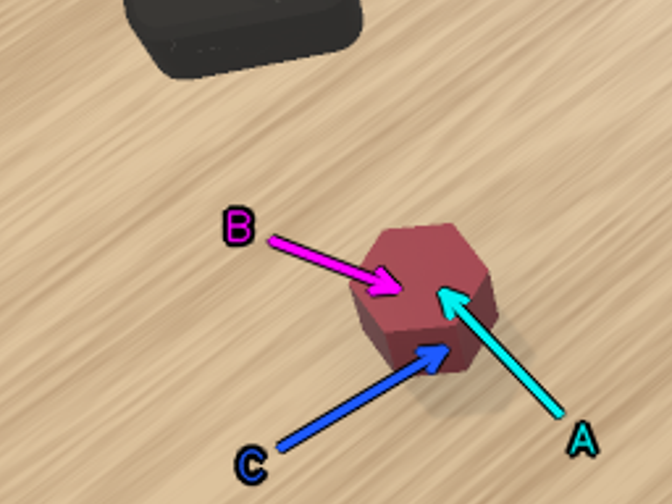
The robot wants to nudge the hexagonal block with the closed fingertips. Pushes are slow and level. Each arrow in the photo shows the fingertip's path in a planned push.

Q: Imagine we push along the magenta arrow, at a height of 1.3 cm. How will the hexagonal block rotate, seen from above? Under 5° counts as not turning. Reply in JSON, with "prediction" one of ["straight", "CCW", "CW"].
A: {"prediction": "straight"}
